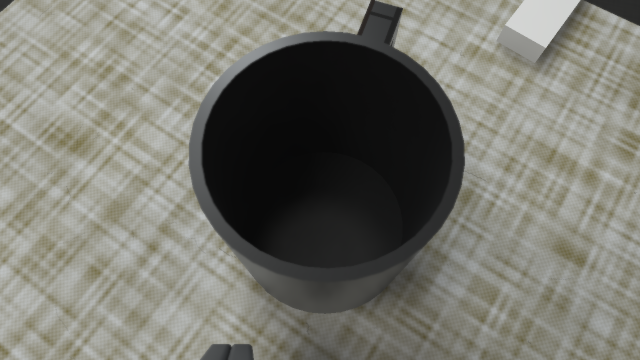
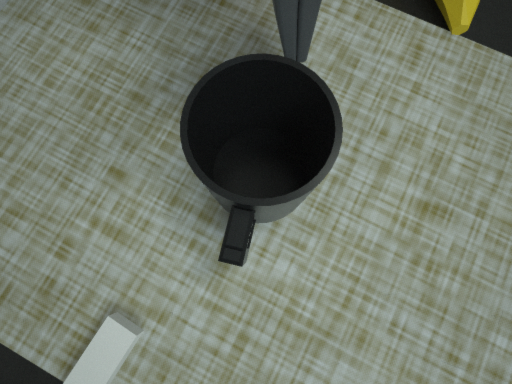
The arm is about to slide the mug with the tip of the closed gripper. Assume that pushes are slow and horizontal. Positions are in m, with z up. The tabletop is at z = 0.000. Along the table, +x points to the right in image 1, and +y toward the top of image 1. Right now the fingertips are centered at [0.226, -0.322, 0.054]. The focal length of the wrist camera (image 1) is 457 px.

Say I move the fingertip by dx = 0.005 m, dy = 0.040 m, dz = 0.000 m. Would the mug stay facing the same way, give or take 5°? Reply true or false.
false

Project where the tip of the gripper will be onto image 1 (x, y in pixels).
[255, 224]
